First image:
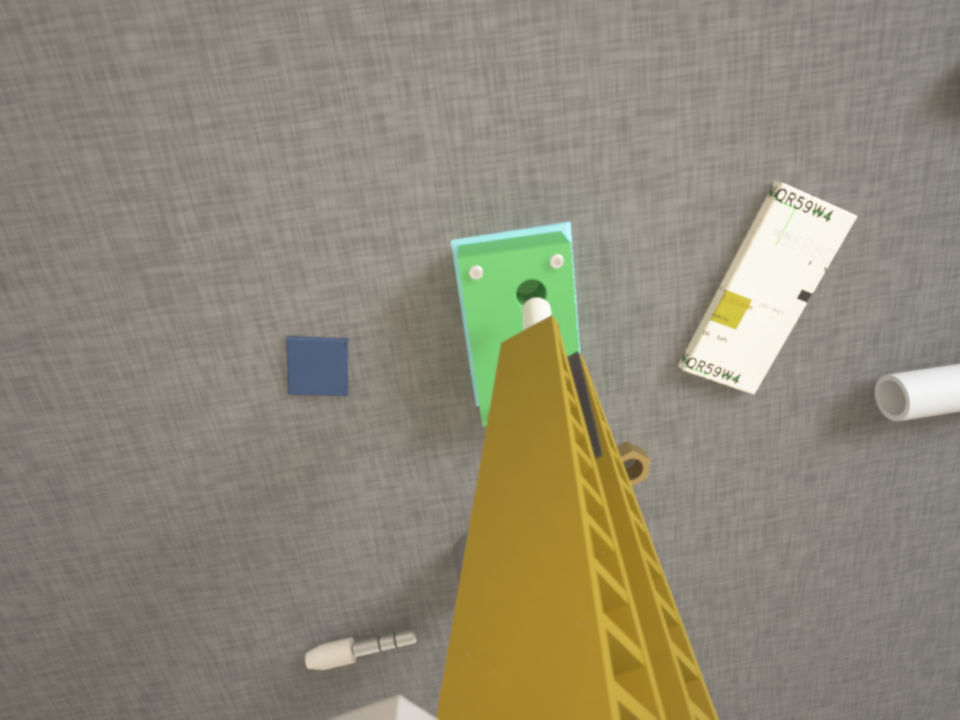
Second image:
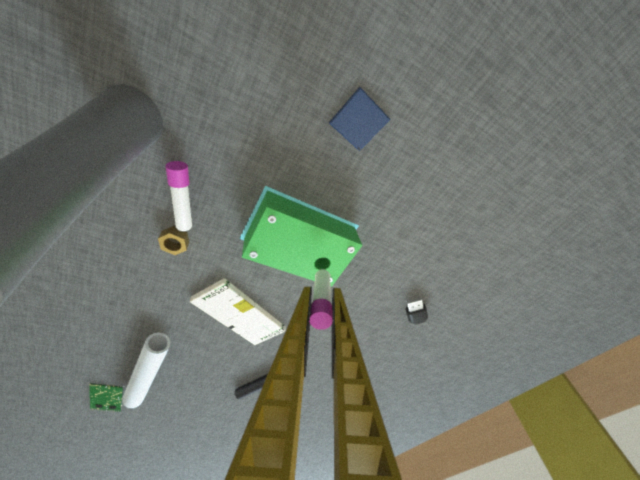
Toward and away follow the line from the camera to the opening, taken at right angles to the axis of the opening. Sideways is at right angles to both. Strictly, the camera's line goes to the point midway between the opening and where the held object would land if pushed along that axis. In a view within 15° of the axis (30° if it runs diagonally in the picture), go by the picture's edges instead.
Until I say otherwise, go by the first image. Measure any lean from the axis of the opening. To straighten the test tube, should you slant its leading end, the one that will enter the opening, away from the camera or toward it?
away

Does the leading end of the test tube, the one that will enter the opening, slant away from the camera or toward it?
toward

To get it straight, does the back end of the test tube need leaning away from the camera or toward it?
Toward the camera

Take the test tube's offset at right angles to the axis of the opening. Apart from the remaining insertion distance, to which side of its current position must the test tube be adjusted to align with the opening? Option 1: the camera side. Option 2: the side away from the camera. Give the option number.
1

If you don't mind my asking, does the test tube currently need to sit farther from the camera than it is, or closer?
closer

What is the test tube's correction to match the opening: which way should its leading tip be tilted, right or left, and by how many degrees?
Left, 7 degrees

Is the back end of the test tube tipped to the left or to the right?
left
